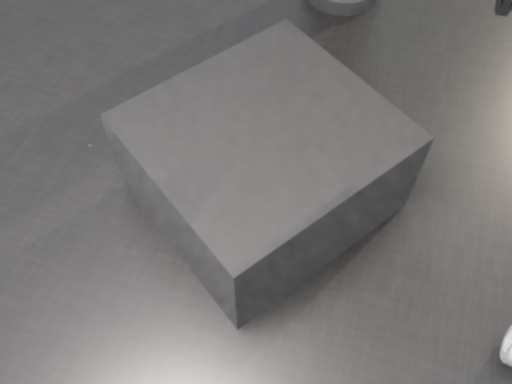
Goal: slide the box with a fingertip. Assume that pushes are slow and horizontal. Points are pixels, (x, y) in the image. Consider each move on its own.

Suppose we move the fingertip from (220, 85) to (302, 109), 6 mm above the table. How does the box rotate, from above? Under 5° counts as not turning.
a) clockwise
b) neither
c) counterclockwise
a

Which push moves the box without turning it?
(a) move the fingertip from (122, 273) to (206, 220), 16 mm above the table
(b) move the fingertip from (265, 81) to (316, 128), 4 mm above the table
(a)

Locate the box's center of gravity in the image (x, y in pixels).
(263, 163)
